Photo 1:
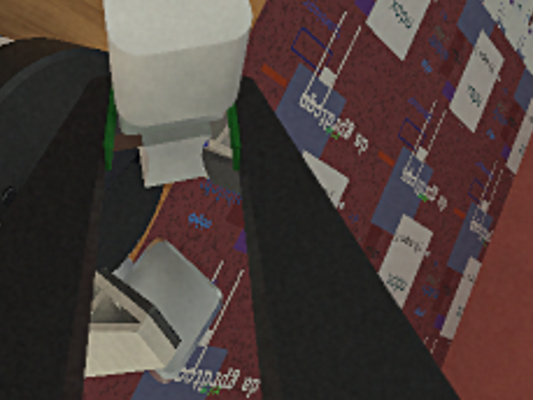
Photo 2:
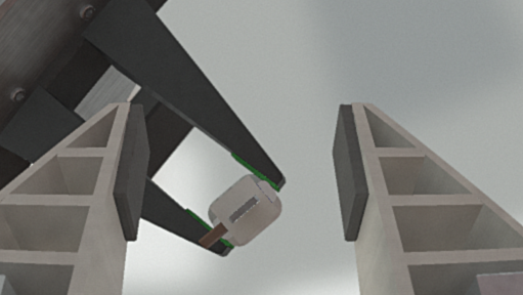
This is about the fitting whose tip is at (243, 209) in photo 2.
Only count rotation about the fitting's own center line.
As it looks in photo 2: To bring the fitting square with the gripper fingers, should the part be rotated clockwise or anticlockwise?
Anticlockwise
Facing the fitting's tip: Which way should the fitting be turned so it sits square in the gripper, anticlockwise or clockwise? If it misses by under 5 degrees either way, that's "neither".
Anticlockwise
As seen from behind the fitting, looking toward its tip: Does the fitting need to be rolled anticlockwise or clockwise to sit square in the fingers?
Clockwise
